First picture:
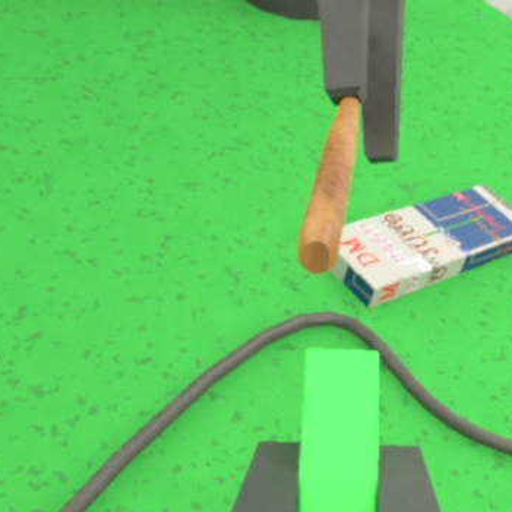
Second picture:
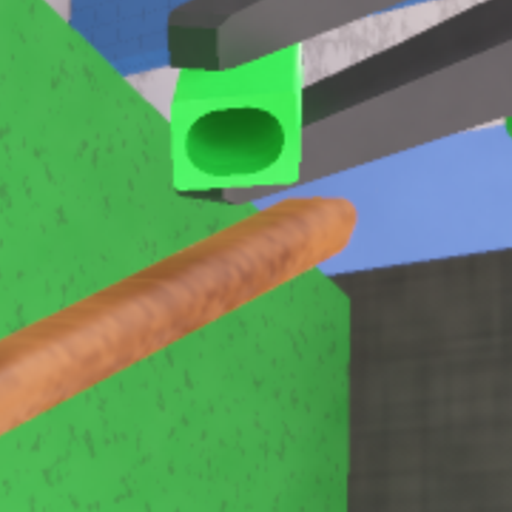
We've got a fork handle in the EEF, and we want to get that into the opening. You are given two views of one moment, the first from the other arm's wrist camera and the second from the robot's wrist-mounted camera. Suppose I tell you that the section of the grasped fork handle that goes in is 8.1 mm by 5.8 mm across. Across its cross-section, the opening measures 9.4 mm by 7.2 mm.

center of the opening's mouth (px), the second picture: [234, 142]
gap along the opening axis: 13 mm

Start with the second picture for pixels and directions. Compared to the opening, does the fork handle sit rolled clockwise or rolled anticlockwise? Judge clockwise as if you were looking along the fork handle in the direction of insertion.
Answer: anticlockwise

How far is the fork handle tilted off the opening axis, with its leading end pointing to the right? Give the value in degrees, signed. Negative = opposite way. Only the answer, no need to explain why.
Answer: +30

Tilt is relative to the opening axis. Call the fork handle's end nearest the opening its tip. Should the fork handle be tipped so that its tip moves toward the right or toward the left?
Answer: Its tip should move toward the left.
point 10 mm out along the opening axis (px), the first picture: [343, 312]
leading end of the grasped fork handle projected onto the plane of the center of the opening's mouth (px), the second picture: [332, 172]

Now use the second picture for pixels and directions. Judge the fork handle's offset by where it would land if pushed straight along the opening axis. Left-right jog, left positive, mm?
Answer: 9 mm

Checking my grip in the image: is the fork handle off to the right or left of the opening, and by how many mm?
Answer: Right, 9 mm

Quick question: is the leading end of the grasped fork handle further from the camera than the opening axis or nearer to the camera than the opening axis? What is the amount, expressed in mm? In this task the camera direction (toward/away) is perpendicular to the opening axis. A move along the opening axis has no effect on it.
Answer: 3 mm further

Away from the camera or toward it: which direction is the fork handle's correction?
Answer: Toward the camera.
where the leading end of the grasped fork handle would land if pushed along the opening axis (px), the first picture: [311, 336]
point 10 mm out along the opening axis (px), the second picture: [229, 173]
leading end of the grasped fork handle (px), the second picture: [332, 215]

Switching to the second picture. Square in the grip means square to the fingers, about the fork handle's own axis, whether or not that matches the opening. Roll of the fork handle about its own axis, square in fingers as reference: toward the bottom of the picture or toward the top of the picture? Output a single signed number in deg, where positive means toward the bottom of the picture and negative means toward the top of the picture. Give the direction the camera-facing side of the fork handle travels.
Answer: -27
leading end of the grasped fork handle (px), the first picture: [315, 257]
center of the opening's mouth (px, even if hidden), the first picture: [341, 372]
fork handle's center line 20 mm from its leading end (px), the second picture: [210, 278]

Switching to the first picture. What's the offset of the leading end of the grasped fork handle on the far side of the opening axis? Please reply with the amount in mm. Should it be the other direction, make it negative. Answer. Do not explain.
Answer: -9

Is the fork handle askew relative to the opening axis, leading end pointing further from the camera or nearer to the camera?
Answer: nearer
